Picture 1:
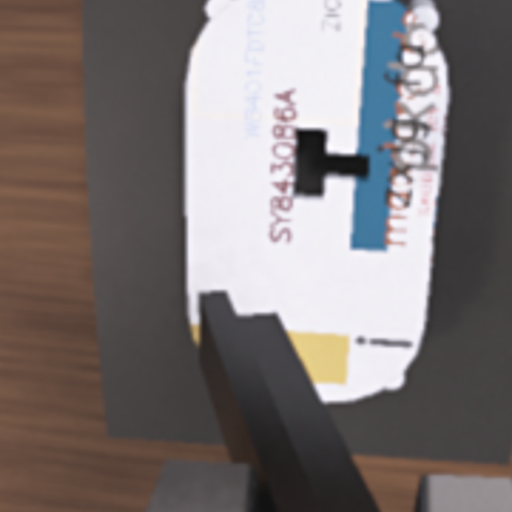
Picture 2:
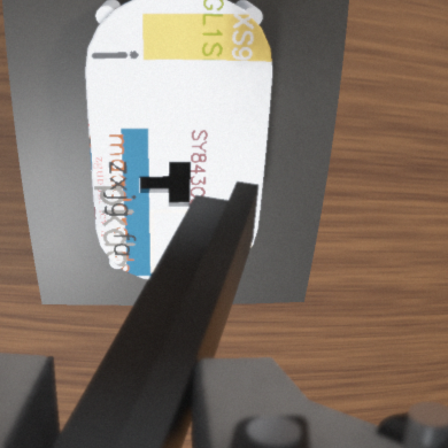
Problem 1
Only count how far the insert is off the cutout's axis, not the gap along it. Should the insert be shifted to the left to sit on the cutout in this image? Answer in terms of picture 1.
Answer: No
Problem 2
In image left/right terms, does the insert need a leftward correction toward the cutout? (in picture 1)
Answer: No
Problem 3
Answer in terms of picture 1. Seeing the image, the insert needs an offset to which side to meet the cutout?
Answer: The right
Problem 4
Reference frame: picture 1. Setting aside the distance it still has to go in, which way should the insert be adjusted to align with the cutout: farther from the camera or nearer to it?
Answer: Nearer
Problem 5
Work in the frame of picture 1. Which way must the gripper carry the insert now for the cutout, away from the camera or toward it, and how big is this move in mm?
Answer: Toward the camera, 16.8 mm.
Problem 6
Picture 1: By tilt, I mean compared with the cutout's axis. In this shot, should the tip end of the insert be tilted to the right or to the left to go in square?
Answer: It should be tilted to the right.
